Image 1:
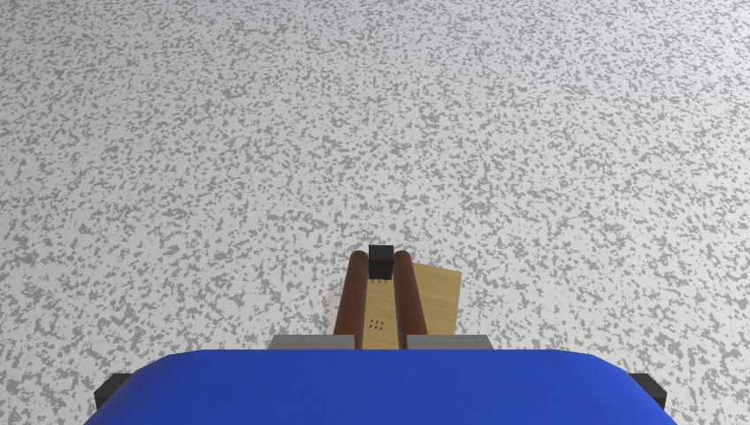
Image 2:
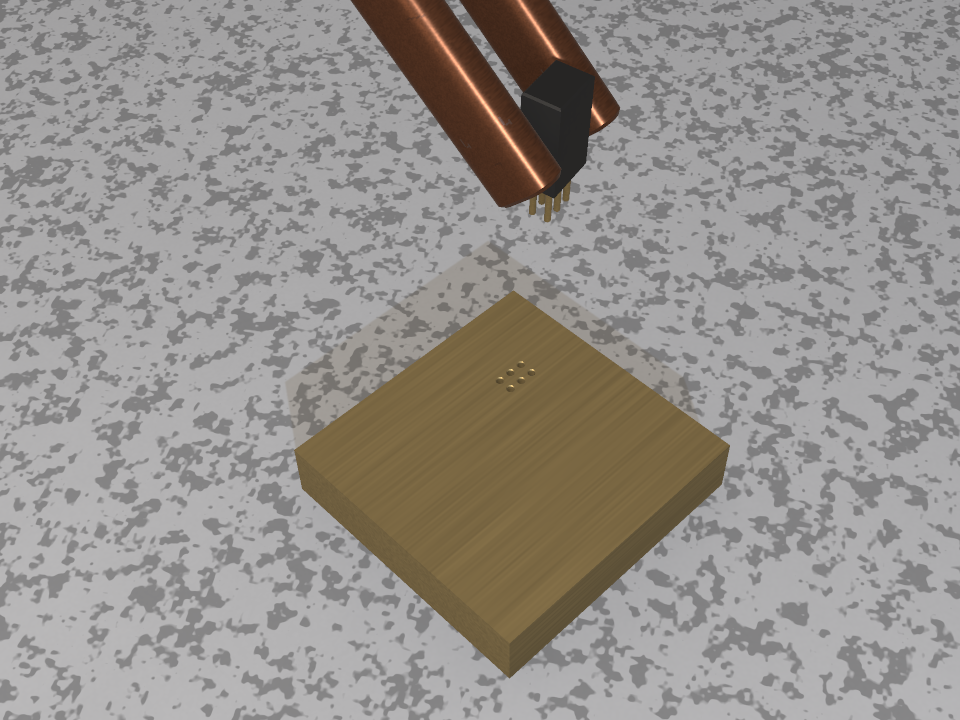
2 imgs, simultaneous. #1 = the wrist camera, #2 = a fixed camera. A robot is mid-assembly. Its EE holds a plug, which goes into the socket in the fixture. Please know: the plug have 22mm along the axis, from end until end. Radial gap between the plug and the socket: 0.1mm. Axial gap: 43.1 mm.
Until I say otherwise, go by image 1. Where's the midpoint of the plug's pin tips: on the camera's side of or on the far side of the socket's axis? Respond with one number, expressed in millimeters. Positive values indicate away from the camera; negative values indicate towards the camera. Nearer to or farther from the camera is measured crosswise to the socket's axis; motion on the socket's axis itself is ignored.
6.1

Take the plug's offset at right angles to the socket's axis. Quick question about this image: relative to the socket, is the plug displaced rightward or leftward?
It's displaced rightward.

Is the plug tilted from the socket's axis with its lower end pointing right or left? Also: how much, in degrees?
1° left

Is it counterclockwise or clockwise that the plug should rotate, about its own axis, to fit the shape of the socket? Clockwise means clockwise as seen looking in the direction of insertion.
clockwise

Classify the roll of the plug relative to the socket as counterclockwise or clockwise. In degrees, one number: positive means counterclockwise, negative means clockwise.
12

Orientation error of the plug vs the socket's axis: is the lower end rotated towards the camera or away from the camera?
towards

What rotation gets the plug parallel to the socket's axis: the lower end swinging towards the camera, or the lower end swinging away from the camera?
away

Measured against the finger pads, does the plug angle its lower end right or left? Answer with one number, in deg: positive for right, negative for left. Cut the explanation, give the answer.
-2
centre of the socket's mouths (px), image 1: x=376, y=324
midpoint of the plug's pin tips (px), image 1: x=379, y=279
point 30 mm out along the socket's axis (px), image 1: x=376, y=304
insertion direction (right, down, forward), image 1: [-0.02, 0.50, 0.86]
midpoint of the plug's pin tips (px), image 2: x=549, y=205
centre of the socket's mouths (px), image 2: x=515, y=376
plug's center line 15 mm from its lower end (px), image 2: x=555, y=126
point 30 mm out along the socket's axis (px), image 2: x=516, y=251
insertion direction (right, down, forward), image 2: [0.02, 0.65, 0.76]
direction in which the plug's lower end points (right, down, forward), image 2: [-0.01, 0.62, 0.78]
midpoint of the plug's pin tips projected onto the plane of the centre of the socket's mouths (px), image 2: x=543, y=395
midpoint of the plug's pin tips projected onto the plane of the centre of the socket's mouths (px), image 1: x=378, y=311
